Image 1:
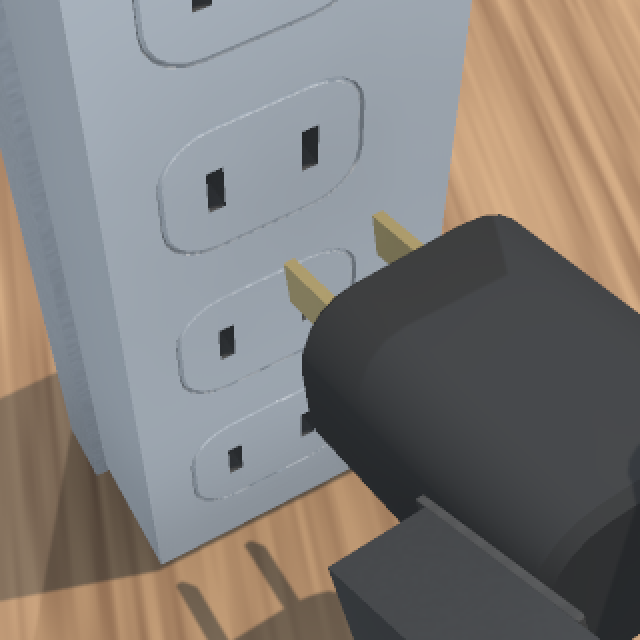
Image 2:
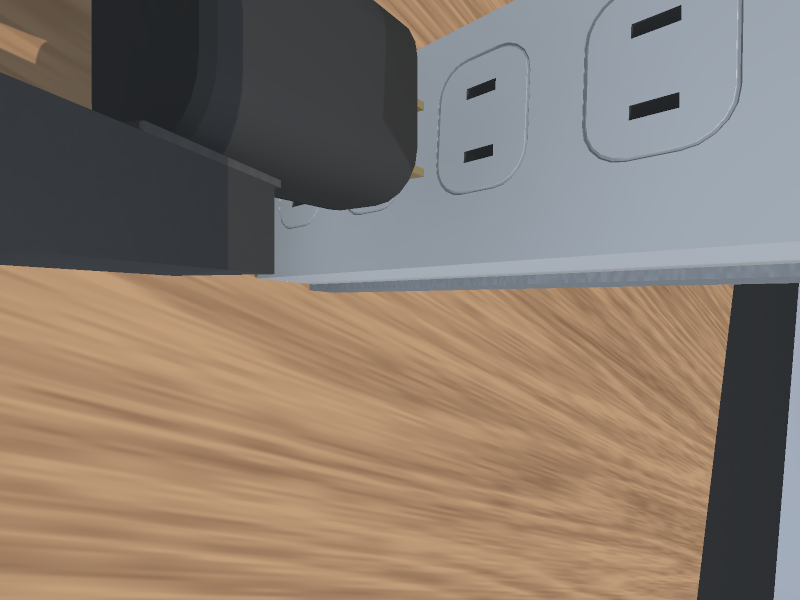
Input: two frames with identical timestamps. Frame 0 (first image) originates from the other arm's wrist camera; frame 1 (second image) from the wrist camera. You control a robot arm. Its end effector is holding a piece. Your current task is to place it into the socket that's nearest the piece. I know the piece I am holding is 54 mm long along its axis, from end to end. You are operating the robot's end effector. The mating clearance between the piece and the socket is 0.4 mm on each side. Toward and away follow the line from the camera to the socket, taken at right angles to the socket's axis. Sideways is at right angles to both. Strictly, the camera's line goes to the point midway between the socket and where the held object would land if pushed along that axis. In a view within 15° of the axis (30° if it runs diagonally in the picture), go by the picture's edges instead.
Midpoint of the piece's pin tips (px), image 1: (334, 254)
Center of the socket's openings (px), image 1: (263, 169)
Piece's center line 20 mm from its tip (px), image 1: (438, 348)
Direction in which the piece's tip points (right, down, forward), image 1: [-0.48, -0.50, 0.72]
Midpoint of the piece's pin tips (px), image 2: (411, 142)
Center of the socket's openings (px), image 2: (479, 121)
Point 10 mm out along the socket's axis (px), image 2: (444, 104)
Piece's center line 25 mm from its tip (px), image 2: (322, 101)
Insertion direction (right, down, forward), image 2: [0.73, 0.07, 0.68]
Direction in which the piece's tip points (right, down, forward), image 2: [0.56, 0.00, 0.83]
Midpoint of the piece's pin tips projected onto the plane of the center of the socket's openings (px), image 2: (441, 154)
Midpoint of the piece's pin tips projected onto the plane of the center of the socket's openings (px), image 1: (296, 204)
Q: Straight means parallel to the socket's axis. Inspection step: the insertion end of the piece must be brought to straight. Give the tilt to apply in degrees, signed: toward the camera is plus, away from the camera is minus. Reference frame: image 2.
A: 13°
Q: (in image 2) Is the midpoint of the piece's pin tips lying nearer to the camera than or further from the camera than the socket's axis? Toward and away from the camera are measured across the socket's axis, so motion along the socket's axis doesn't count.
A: Further
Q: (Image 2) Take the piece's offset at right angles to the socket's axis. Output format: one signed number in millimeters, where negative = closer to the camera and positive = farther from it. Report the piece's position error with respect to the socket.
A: 6.0
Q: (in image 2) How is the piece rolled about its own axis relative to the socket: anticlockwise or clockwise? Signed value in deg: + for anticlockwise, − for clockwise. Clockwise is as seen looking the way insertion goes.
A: 0
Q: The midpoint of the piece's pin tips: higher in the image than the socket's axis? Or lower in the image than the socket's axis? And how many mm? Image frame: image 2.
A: 8.6 mm lower
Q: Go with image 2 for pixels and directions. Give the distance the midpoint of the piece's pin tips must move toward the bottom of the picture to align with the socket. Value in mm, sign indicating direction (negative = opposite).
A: -8.6
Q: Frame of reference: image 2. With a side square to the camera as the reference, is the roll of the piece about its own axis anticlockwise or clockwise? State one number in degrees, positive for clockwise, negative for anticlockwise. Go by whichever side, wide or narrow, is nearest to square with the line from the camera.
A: -30
